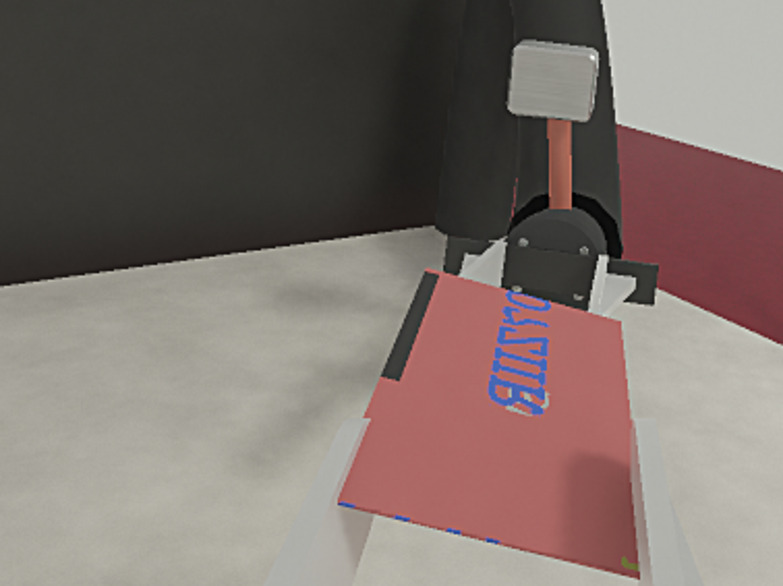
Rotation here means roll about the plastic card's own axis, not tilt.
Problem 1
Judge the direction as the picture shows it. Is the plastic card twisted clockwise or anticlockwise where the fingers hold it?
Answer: clockwise
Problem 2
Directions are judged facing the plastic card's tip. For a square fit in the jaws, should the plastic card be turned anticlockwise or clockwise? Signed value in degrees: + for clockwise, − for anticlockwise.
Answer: 17.0
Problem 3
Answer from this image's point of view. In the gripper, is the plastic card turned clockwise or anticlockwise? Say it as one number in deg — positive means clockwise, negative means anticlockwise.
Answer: 17.0
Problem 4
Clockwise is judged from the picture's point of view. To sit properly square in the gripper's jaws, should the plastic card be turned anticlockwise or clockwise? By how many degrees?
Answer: anticlockwise, 17.0°
